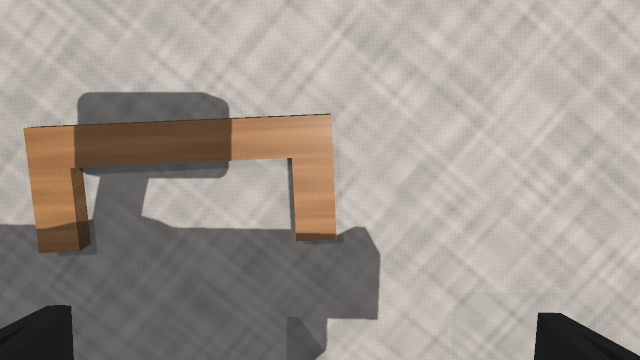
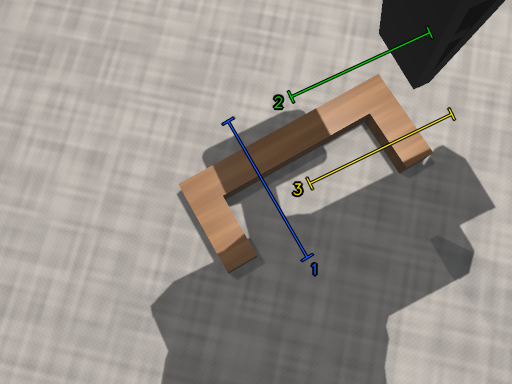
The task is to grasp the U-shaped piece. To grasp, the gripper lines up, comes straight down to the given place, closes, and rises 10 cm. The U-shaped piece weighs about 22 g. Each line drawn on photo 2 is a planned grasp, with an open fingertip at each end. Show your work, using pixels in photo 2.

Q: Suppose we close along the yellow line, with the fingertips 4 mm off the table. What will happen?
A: Open fingertips: (309, 183) and (451, 114)
Way in: clear.
The fingers overlap it by 7 mm from their tips.
Width at the pads: 16 mm
Once gripped, the pads press on it head-on.
Weight: about 22 g
Center of mass: (297, 158), 55 mm horizontally from the middle of where it's gripped
The pads can hold that.
Answer: It's held firmly, and lifts cleanly.
